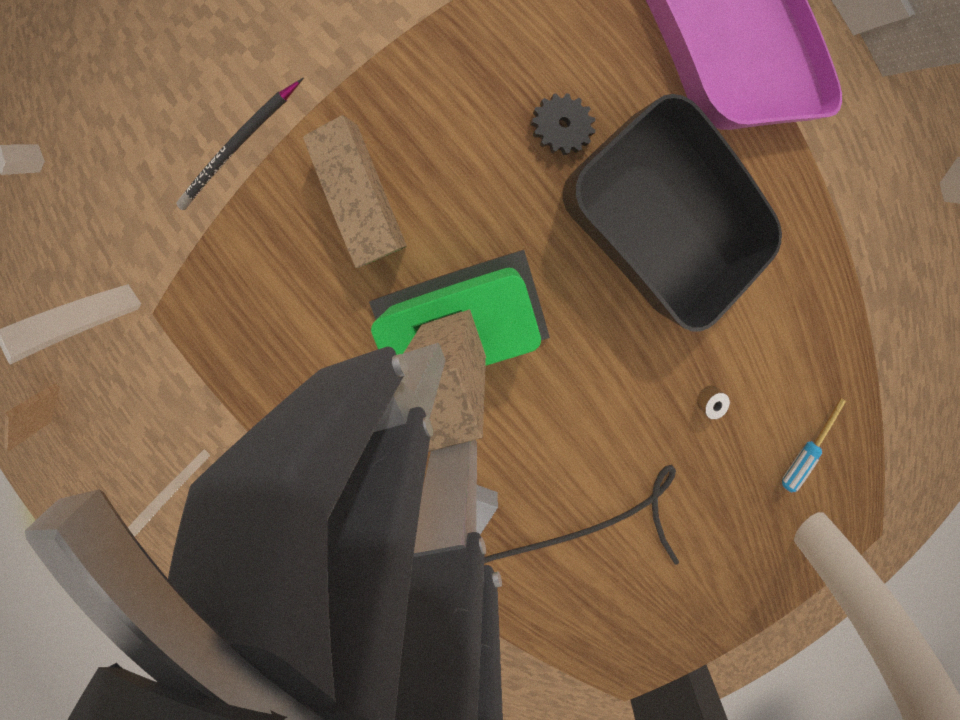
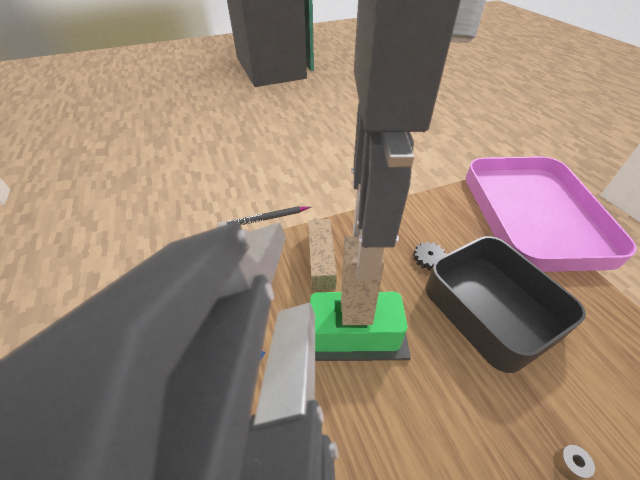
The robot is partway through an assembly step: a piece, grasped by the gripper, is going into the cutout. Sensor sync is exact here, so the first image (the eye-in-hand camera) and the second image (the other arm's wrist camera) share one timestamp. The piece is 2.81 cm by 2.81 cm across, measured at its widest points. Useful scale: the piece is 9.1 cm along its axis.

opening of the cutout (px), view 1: [444, 343]
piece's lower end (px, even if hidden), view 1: [454, 340]
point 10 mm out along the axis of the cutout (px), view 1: [442, 348]
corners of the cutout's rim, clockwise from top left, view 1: [412, 327], [460, 311], [476, 358], [429, 372]
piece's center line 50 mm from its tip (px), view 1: [444, 372]
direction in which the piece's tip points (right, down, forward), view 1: [0.02, -0.33, 0.94]
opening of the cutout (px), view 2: [350, 313]
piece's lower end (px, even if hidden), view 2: [356, 312]
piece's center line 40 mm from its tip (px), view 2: [359, 287]
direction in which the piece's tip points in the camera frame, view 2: [0.02, 0.68, 0.73]
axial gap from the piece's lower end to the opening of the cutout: 1.6 mm
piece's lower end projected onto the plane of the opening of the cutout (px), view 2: [356, 312]
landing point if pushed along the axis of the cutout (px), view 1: [454, 339]

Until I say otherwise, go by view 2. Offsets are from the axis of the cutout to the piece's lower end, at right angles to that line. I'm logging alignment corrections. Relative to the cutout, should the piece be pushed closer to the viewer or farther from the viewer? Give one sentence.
It should be pushed closer to the viewer.

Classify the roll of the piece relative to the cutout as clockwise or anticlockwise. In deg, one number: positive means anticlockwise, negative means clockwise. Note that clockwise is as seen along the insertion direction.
0

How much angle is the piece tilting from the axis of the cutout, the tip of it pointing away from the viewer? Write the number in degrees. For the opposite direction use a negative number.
0
